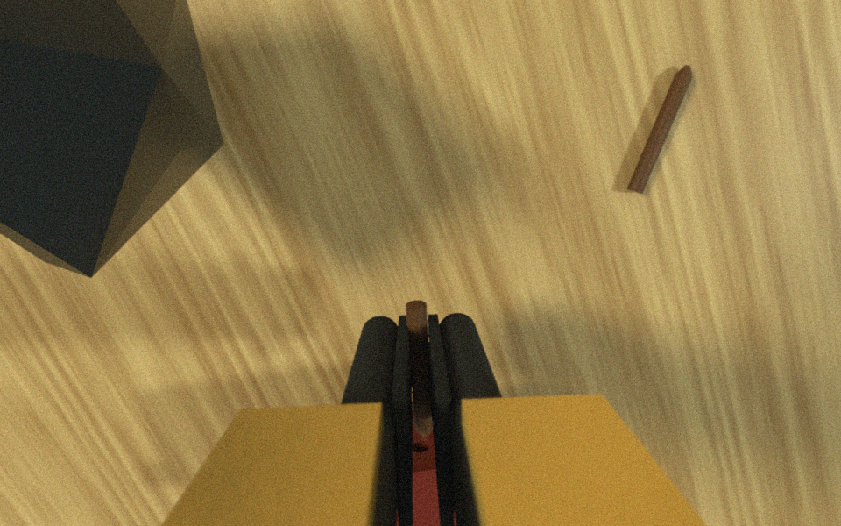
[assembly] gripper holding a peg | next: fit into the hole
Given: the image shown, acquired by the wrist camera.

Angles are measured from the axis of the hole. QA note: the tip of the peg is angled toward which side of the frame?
Left
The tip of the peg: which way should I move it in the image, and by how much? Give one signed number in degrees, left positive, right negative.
-6°
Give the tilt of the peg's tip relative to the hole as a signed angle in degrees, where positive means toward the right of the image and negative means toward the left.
-6°
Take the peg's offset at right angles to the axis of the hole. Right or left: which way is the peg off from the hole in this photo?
It's off to the right.
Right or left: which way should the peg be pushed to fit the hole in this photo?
It should be pushed to the left.
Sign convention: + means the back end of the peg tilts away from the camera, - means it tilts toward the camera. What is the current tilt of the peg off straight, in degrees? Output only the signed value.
-7
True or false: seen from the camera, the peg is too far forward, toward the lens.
True
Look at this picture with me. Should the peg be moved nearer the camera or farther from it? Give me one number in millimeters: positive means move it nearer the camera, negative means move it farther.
-4 mm
